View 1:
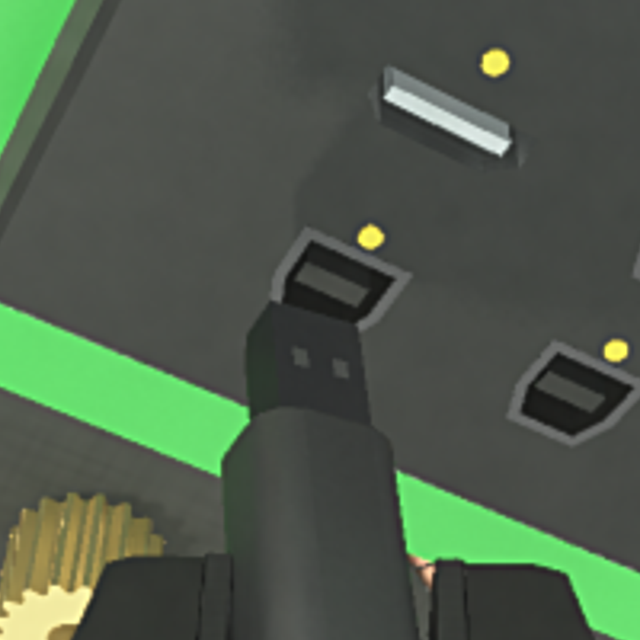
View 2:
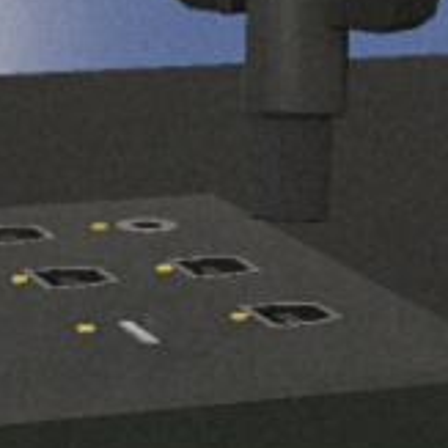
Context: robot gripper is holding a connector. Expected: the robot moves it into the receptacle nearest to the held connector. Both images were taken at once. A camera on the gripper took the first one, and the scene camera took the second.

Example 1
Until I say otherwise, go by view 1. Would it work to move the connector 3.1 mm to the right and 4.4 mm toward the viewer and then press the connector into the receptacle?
Not yet. That move goes the wrong way. Swing the connector's rear end 6.1° to the left and 8.2° toward the viewer, pivoting on its tip. Move the connector 3.1 mm to the right and 4.4 mm away from the viewer. Then guide it straight in.
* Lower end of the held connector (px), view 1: (294, 339)
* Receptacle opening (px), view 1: (331, 290)
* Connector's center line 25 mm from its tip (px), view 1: (319, 591)
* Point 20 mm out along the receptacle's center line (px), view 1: (328, 441)
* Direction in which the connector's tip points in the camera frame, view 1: [-0.03, -0.80, 0.61]
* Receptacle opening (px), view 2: (292, 313)
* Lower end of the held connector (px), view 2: (291, 220)
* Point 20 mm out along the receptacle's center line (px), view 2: (296, 147)
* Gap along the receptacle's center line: 12.4 mm
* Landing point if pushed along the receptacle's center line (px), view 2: (289, 324)
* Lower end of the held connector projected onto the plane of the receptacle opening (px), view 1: (298, 249)
